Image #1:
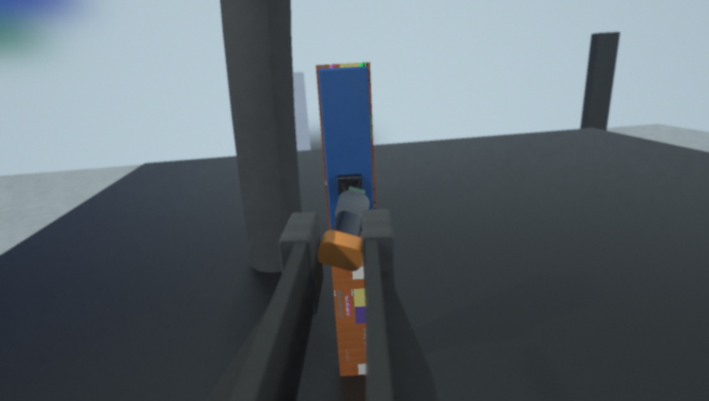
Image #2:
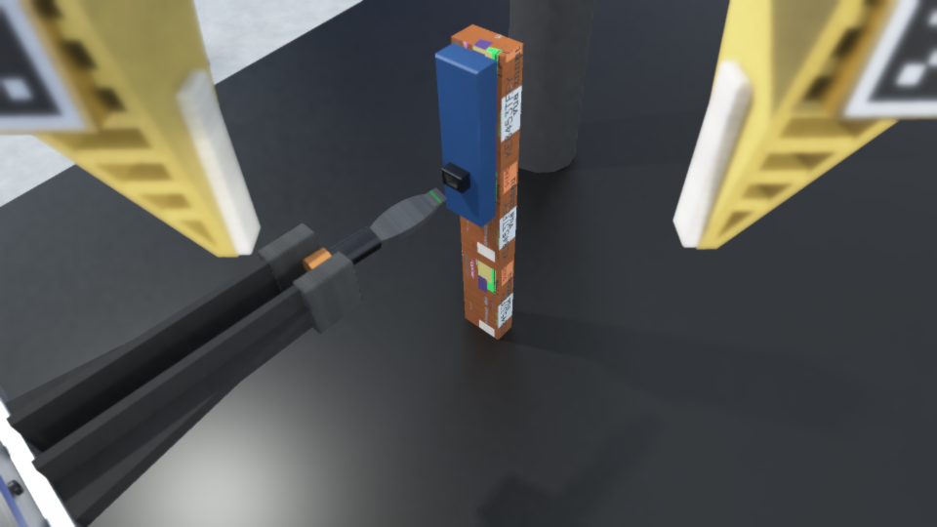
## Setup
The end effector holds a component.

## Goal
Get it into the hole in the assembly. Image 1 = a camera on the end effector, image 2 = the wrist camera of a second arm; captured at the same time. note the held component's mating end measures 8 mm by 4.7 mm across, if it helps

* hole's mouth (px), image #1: (349, 186)
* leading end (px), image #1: (356, 192)
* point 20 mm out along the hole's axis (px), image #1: (350, 198)
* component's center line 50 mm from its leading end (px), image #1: (346, 231)
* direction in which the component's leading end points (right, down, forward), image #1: [0.08, -0.31, 0.95]
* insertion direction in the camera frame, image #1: [-0.02, -0.31, 0.95]
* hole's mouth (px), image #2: (451, 181)
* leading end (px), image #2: (441, 196)
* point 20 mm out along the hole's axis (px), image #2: (422, 202)
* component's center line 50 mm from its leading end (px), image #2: (355, 248)
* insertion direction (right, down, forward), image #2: [0.65, -0.57, 0.50]
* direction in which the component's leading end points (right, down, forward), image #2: [0.73, -0.51, 0.46]
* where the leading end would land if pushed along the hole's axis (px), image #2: (456, 184)
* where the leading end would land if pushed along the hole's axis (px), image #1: (356, 186)
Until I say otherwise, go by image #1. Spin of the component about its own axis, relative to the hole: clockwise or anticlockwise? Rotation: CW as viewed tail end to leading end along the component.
clockwise
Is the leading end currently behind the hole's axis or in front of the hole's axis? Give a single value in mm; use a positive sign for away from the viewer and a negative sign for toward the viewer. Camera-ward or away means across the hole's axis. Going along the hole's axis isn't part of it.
+0.2
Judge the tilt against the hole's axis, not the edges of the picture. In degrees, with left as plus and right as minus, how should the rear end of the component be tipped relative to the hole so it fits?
-6°
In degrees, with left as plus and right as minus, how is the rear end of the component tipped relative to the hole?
+6°
